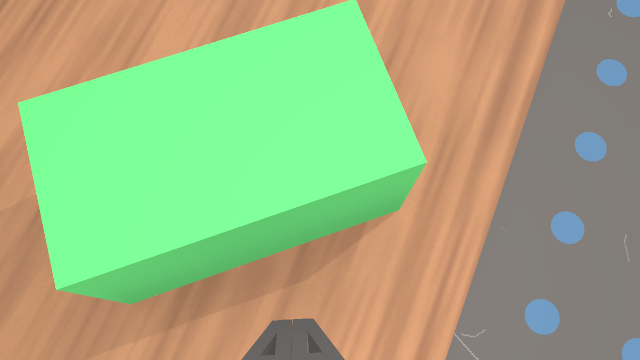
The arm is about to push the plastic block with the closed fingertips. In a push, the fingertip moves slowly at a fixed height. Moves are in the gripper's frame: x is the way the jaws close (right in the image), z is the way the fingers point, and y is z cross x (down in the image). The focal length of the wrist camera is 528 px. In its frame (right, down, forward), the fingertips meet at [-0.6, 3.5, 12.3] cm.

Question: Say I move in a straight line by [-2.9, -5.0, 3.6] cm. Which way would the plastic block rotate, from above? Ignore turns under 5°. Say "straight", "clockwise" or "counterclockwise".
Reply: clockwise

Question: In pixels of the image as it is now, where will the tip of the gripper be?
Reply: [175, 97]

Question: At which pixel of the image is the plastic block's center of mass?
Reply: [234, 163]

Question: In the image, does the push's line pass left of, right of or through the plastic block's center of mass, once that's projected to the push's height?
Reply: Left of it

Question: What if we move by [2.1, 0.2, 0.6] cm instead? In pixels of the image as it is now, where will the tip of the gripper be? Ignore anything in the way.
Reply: [381, 323]

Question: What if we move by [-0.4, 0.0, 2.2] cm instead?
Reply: [282, 284]

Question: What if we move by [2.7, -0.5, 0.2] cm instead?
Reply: [409, 305]

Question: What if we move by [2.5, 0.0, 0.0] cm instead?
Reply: [401, 327]

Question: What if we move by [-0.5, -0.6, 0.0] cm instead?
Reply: [271, 311]
